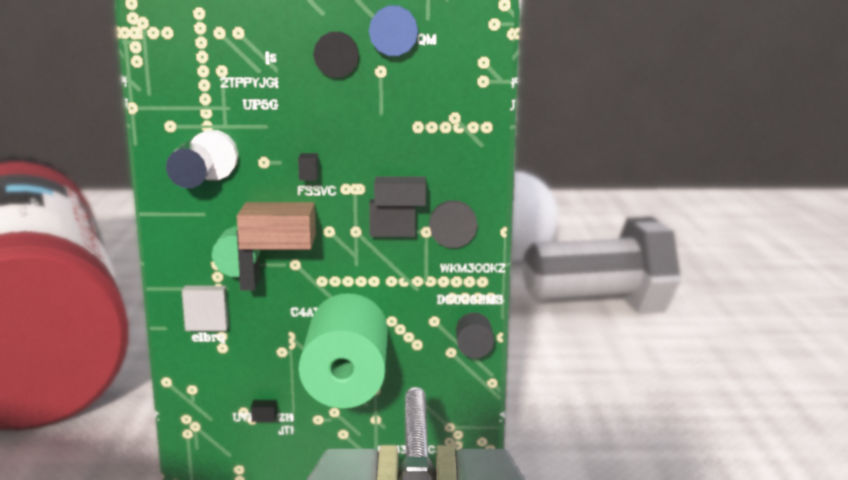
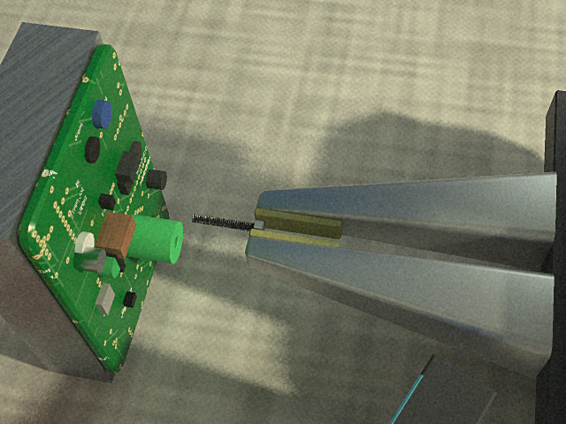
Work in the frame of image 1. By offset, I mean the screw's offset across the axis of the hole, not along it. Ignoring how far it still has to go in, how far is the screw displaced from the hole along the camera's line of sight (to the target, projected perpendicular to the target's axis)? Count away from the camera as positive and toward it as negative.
+2 mm
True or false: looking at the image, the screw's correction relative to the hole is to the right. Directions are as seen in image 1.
False
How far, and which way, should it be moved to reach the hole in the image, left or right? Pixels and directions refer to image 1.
11 mm left
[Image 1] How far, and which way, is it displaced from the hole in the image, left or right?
11 mm right
